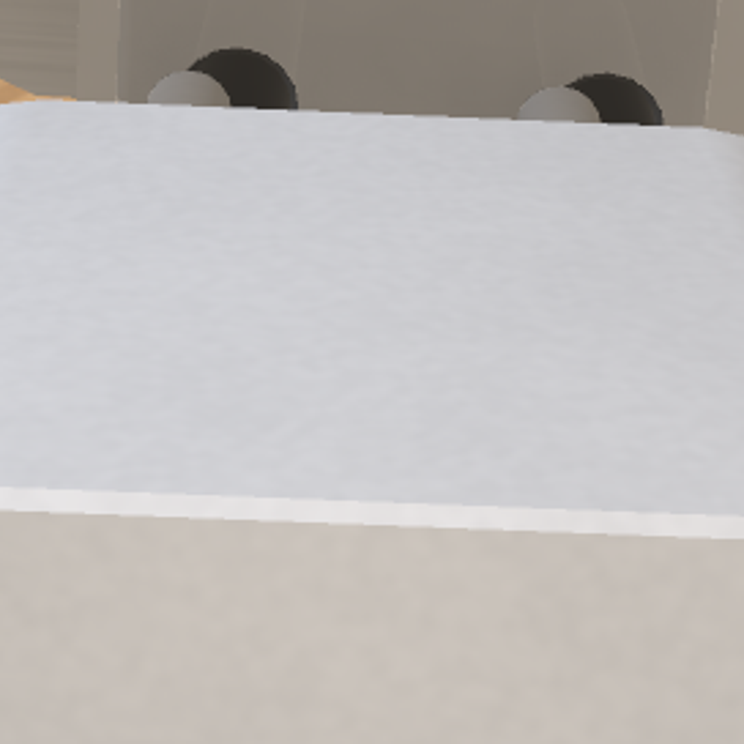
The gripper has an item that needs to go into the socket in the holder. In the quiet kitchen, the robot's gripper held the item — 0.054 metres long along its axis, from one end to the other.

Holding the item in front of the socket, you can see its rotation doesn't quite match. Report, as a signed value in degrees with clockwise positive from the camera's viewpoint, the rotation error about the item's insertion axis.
-2 degrees

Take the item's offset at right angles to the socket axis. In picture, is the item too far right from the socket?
No
